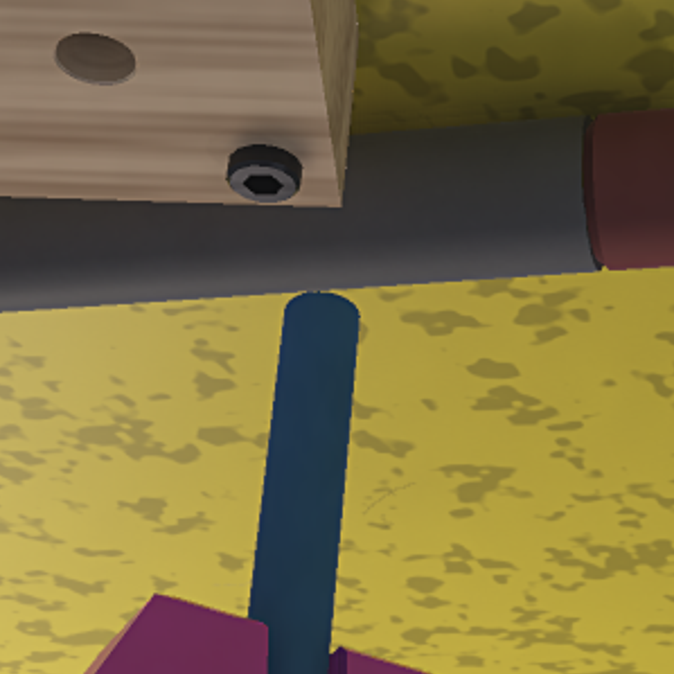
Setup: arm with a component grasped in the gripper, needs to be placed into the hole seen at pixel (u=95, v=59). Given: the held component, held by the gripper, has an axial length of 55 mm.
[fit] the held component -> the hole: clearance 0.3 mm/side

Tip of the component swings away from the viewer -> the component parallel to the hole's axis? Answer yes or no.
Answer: No
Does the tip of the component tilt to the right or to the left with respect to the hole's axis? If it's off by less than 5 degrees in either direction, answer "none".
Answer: none
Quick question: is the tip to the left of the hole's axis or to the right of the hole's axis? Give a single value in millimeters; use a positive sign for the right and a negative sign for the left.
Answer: 18
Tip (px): (322, 315)
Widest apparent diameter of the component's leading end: 76 px
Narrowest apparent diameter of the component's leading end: 46 px
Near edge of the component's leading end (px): (327, 292)
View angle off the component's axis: 52 degrees
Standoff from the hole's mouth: 20 mm
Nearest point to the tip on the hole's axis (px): (52, 290)
